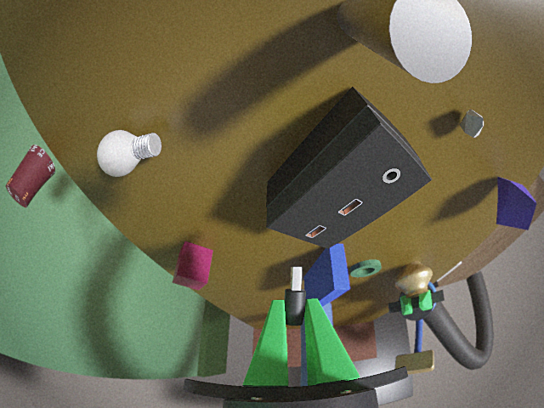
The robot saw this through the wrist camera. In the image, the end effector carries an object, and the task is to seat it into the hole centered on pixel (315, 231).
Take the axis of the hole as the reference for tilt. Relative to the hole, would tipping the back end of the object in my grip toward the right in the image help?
Yes

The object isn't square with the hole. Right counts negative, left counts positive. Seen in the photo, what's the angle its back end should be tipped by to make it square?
-5.4°

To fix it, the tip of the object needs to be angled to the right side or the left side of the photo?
It needs to be angled to the left side.

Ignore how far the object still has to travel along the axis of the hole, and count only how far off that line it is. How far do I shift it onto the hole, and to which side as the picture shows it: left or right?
12.3 mm to the right

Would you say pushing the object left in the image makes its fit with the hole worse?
Yes

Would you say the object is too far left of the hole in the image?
Yes

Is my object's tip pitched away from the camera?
No.

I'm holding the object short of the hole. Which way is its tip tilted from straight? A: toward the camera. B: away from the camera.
A

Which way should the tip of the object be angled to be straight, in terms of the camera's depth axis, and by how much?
Away from the camera, 21.0°

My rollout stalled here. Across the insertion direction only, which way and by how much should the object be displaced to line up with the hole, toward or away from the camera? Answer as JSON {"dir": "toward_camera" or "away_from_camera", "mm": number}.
{"dir": "away_from_camera", "mm": 5.8}

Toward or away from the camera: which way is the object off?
Toward the camera
